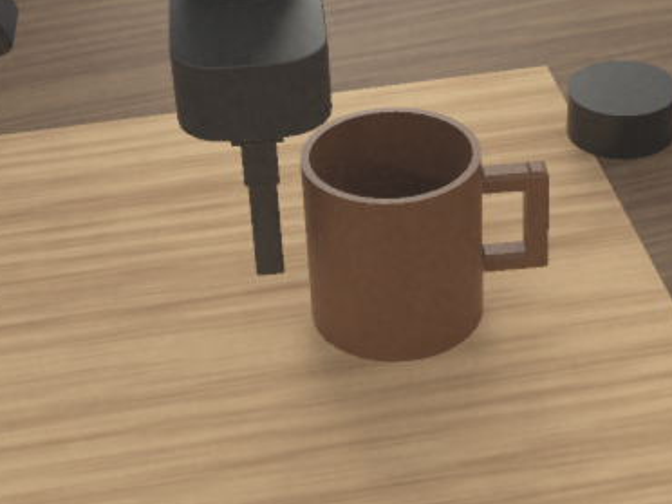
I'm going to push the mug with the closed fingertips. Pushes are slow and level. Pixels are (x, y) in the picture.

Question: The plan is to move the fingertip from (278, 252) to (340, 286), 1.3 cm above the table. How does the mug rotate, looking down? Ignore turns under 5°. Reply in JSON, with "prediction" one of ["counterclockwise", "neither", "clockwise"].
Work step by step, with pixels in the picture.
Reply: In the picture, it goes mostly right.
The center of mass is at (409, 243). Projected to the push's height, it's at (410, 283).
The push's line passes below the center of mass.
Pushing right, below the center of mass, turns it counterclockwise.
Answer: {"prediction": "counterclockwise"}
